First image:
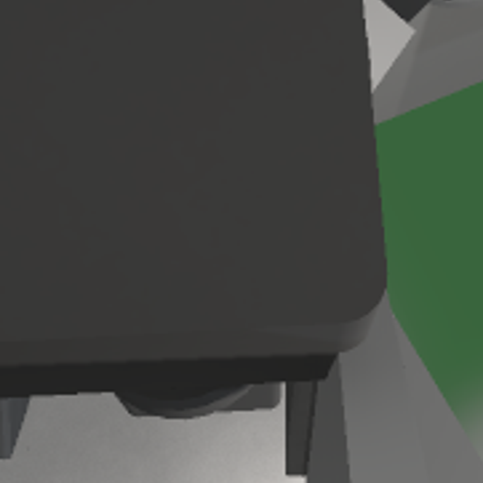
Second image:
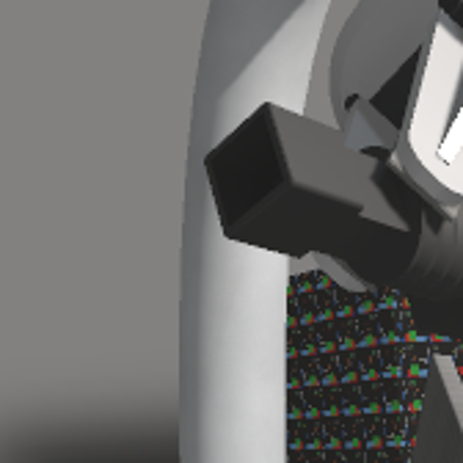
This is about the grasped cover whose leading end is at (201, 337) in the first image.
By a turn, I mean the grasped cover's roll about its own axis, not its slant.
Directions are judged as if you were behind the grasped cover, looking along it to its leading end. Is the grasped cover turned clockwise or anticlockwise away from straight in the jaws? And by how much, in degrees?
7° anticlockwise
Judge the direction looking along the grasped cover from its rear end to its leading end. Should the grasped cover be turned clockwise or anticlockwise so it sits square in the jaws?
clockwise
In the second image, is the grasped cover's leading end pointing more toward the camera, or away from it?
toward
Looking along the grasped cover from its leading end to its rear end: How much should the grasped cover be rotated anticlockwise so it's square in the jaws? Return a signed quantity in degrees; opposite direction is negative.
7
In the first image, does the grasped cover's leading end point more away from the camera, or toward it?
away
